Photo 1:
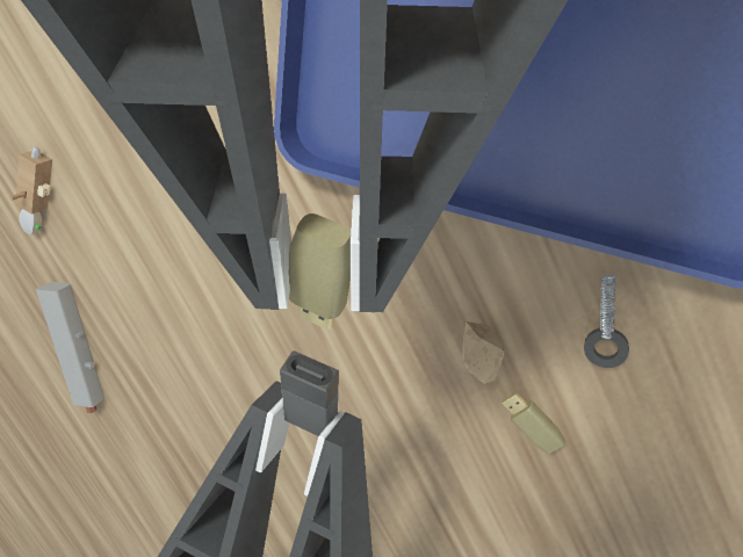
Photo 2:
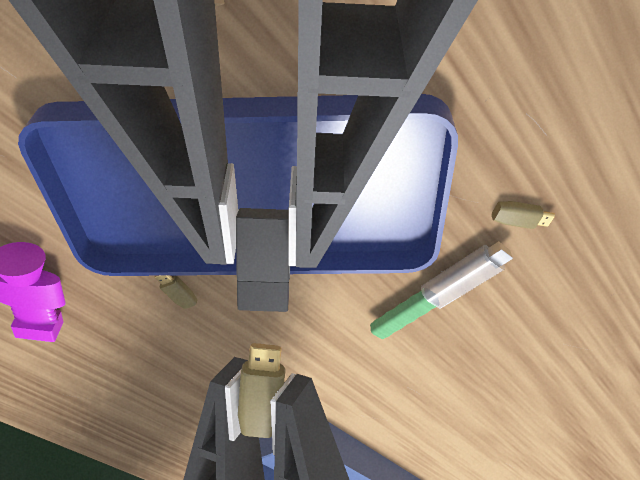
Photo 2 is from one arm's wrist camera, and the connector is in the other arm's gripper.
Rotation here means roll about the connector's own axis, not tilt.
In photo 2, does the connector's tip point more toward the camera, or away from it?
toward
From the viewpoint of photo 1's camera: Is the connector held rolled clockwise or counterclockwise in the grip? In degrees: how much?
23 deg clockwise
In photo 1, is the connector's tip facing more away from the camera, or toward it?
away
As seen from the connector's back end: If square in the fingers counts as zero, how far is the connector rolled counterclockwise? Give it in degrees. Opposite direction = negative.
-23
